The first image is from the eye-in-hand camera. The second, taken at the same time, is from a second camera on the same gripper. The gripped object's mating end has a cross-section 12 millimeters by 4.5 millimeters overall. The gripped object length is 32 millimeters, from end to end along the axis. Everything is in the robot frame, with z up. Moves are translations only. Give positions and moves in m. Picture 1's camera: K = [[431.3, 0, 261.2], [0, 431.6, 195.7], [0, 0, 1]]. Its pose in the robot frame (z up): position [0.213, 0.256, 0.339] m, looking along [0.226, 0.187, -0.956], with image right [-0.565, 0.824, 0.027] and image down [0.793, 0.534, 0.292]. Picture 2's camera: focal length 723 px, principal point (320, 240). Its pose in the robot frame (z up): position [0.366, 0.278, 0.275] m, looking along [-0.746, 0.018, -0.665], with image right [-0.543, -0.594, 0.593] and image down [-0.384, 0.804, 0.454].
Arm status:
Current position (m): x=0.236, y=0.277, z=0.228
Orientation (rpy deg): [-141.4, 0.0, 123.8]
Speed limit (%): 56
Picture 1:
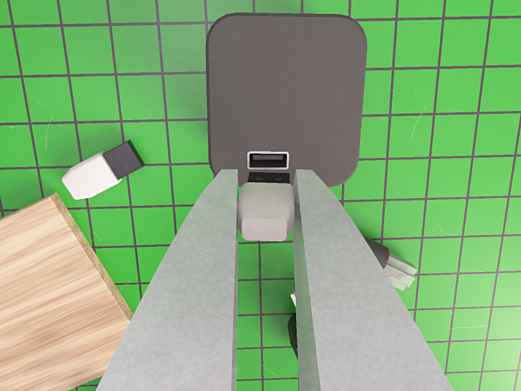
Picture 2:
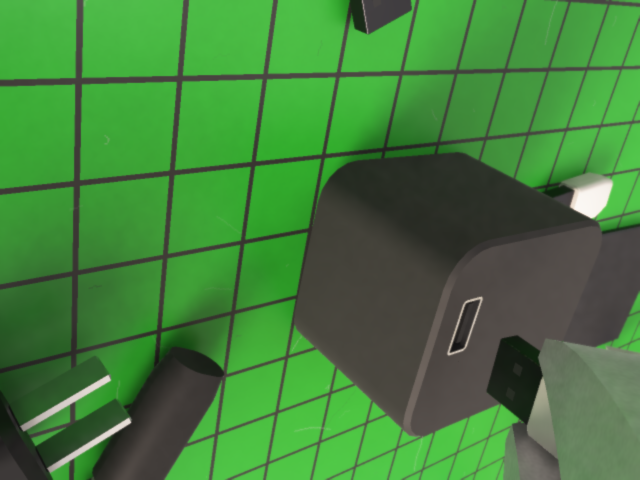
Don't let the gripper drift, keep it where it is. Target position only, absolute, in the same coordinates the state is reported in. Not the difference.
x=0.236, y=0.277, z=0.228
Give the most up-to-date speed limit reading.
56%
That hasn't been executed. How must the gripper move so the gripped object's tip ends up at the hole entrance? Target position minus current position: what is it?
x=-0.003, y=-0.002, z=-0.012
